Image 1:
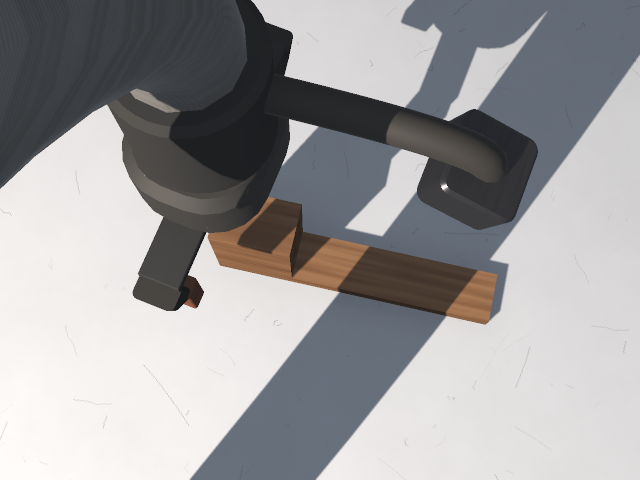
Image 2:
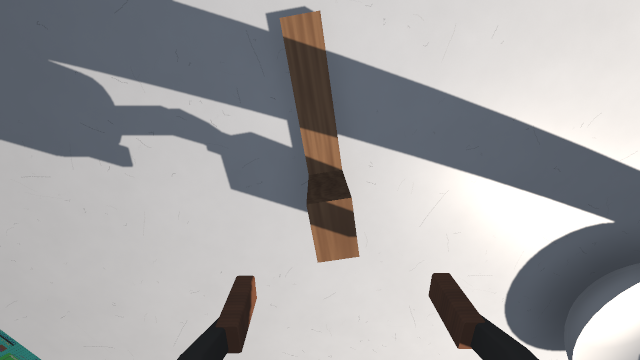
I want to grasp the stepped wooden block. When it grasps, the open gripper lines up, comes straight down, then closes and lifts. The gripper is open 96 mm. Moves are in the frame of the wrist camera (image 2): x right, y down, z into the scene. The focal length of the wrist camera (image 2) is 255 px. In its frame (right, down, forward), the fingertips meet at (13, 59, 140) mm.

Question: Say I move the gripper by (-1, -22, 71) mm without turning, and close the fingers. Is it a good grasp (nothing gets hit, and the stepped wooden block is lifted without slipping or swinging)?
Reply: Yes.

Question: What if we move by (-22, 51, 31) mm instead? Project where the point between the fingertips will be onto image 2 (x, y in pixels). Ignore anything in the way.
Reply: (305, 342)

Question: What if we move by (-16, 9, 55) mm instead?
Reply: (315, 267)

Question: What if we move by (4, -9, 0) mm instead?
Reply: (350, 270)

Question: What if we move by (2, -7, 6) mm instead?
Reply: (345, 269)

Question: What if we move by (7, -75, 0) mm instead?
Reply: (356, 149)

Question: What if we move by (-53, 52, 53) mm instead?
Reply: (267, 324)

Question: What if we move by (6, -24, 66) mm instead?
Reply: (343, 222)
